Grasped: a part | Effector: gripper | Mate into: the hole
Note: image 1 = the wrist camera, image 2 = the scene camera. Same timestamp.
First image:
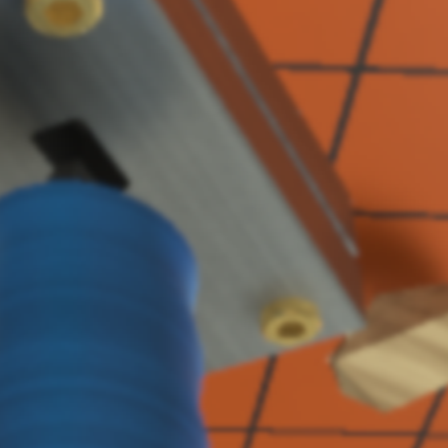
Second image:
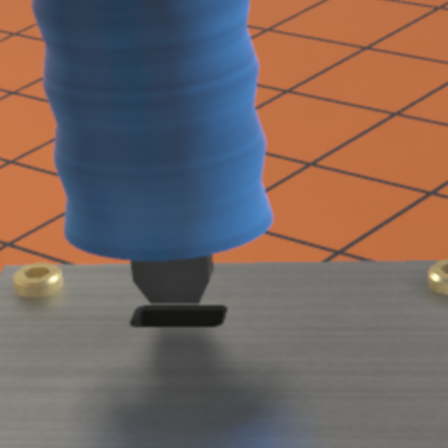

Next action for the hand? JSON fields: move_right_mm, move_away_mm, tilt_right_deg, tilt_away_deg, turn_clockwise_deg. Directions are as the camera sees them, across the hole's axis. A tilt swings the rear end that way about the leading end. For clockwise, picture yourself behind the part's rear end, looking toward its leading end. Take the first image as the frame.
{"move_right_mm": 0.1, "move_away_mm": 0.0, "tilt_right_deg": 0, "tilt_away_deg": 0, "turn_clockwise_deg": 0}
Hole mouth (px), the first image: (81, 161)
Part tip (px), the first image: (80, 180)
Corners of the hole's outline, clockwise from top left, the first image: (32, 136), (78, 119), (129, 186), (83, 201)
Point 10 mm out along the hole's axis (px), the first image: (83, 260)
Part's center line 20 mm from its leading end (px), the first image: (86, 390)
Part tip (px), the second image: (176, 299)
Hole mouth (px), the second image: (178, 316)
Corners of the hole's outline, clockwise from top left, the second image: (139, 306), (225, 306), (219, 325), (131, 325)
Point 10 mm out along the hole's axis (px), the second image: (168, 229)
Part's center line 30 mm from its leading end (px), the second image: (143, 25)
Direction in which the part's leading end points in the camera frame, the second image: [0.14, 0.90, 0.41]
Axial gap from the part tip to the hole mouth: 2.0 mm
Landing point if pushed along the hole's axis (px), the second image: (178, 316)
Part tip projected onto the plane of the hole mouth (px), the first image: (80, 161)
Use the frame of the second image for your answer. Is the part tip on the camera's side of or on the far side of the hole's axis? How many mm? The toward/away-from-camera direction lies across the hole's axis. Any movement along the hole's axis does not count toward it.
Camera's side, 0.1 mm
